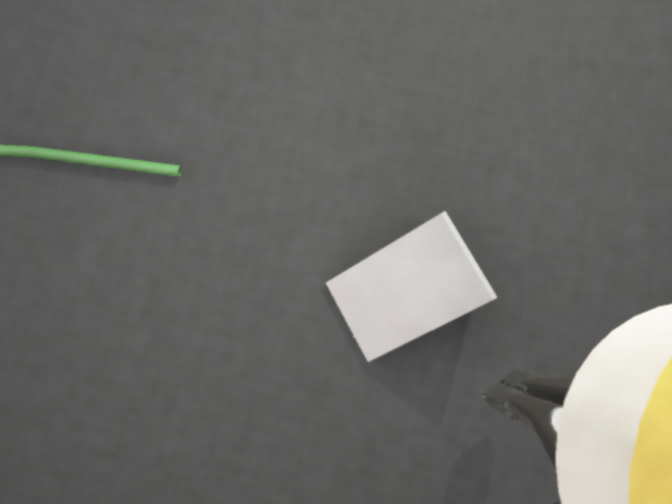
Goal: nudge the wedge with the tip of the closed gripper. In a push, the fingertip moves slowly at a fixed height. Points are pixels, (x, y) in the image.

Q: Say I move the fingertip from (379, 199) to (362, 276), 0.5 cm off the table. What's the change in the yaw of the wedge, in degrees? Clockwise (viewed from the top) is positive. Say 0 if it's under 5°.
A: -21

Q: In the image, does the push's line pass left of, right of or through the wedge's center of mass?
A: Left of it

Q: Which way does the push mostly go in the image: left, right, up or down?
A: down
